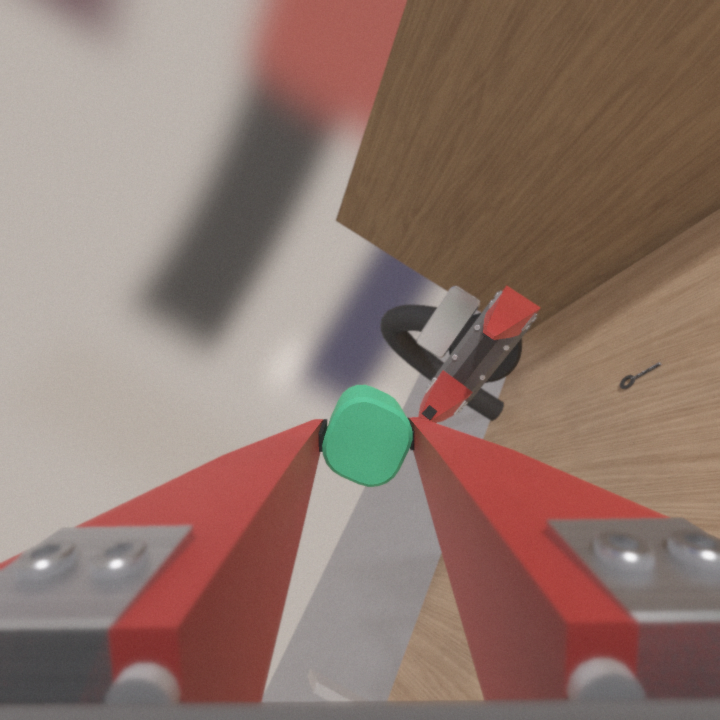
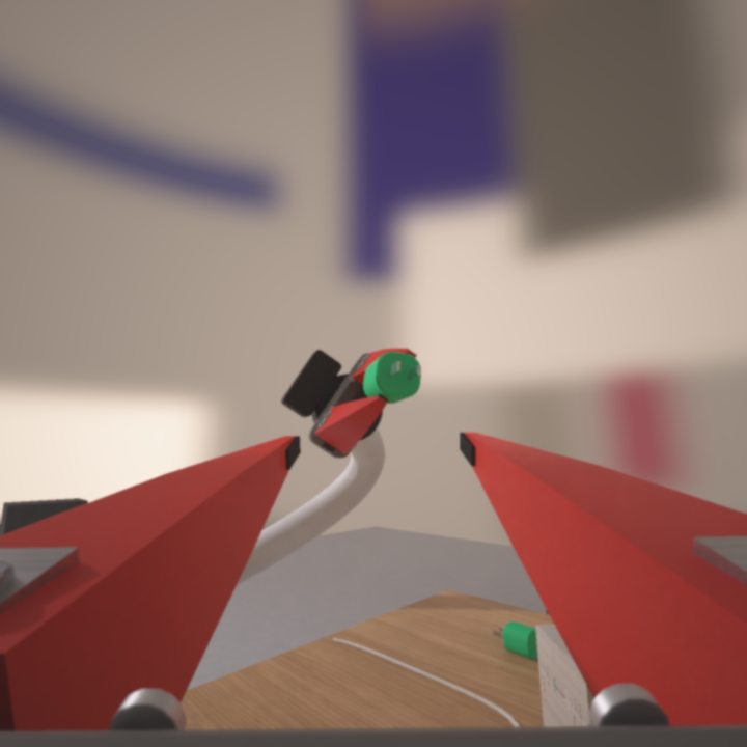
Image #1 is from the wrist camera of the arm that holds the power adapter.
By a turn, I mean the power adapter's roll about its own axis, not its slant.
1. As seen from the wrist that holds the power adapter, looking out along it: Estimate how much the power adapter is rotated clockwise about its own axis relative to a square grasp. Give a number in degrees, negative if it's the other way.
+26
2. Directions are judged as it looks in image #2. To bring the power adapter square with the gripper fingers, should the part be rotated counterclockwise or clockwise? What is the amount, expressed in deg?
26 degrees clockwise
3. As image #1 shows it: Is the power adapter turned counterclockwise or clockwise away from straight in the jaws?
clockwise
